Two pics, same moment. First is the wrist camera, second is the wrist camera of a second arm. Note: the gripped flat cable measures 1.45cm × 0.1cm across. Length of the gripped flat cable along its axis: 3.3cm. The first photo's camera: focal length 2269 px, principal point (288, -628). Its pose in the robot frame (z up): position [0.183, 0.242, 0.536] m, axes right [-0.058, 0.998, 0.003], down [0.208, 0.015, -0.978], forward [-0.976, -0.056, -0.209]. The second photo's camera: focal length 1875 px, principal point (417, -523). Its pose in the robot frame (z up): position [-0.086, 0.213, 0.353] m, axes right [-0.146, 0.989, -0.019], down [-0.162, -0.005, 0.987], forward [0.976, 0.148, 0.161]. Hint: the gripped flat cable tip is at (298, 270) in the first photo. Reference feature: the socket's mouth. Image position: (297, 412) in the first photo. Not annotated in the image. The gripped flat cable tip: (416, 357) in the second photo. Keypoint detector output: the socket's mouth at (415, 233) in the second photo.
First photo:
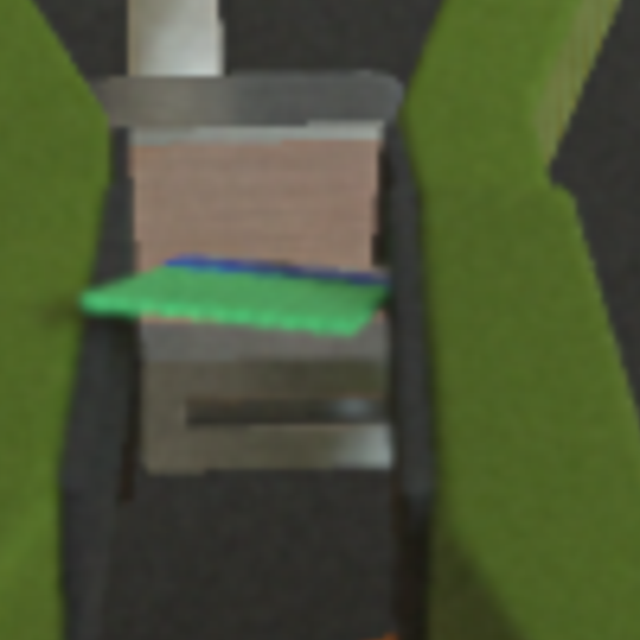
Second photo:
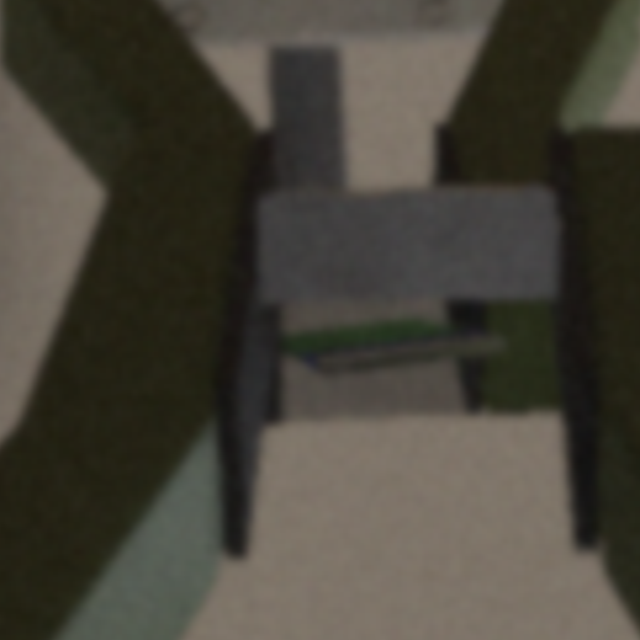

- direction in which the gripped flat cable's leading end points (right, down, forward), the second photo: [0.22, -0.35, -0.91]
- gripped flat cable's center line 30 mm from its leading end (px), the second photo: (345, 332)
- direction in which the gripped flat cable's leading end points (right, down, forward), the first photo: [0.14, 0.30, 0.94]
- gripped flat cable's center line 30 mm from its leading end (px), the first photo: (226, 309)
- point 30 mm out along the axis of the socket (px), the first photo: (360, 492)
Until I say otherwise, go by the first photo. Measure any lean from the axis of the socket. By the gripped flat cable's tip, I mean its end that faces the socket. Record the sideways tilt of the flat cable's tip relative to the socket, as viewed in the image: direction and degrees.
Right, 14.0°
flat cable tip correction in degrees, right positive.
-14.0
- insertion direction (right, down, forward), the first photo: [-0.11, 0.30, 0.95]
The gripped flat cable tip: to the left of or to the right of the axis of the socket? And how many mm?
left, 0.2 mm
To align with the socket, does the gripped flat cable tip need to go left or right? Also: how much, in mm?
right, 0.2 mm
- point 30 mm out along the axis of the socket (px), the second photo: (422, 221)
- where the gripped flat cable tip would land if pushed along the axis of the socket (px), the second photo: (416, 359)
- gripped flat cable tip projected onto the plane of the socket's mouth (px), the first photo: (295, 267)
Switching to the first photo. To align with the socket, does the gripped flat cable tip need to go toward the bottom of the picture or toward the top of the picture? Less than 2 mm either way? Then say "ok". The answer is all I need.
down
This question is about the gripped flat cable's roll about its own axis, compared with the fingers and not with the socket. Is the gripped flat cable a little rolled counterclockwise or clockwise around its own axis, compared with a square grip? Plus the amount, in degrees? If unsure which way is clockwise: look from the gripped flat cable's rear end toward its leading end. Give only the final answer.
clockwise, 3.9 degrees
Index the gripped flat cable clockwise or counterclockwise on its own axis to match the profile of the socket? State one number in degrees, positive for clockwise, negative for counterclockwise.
-5.0
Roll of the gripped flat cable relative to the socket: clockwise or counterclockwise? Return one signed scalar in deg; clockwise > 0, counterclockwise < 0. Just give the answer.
5.0
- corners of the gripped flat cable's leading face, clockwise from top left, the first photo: (192, 251), (406, 272), (405, 288), (191, 267)
